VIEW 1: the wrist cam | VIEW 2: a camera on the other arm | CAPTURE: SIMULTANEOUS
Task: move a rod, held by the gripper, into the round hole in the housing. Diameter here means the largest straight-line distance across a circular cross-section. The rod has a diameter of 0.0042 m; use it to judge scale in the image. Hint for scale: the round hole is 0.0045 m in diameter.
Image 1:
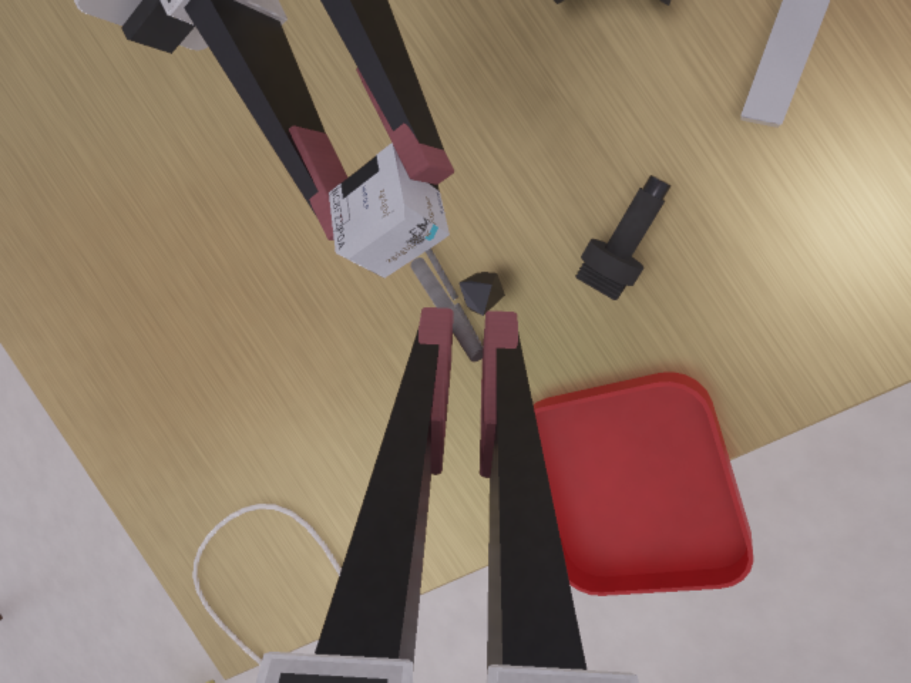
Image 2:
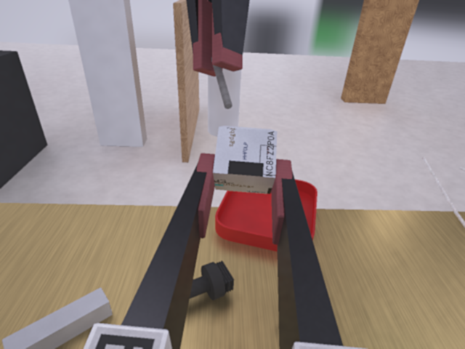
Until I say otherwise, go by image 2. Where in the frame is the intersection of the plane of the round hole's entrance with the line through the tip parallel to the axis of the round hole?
(226,128)

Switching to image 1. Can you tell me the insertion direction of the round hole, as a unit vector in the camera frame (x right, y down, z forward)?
[-0.19, -0.87, 0.46]

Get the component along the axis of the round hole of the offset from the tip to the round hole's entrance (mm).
13 mm

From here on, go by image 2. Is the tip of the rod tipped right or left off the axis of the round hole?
right

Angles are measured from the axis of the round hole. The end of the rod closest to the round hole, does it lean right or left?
It leans right.

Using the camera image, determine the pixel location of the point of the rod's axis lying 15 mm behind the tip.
(222,84)

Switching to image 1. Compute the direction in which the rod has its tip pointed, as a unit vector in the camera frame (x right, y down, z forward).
[-0.45, -0.71, 0.53]

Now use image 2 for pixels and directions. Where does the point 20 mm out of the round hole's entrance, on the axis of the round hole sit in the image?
(235,104)

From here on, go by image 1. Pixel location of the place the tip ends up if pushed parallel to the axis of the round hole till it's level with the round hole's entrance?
(409,225)

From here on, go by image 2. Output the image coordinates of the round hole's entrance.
(232,136)

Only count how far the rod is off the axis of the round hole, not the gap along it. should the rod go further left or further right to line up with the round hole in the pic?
further right

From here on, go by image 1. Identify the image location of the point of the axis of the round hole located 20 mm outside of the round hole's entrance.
(428,297)

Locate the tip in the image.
(416,262)

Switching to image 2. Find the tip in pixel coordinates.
(228,106)

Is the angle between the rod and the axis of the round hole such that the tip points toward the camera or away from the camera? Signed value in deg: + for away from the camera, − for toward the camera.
-5

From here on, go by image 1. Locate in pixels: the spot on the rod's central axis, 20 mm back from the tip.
(449,313)

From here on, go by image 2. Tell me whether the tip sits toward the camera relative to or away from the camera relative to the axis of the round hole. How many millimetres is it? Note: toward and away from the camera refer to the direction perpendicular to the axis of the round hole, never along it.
toward, 6 mm

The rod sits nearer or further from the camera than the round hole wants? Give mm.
Nearer, 6 mm.

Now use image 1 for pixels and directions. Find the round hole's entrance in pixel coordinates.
(417,240)

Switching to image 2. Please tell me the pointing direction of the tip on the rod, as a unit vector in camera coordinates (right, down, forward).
[0.23, 0.87, -0.44]
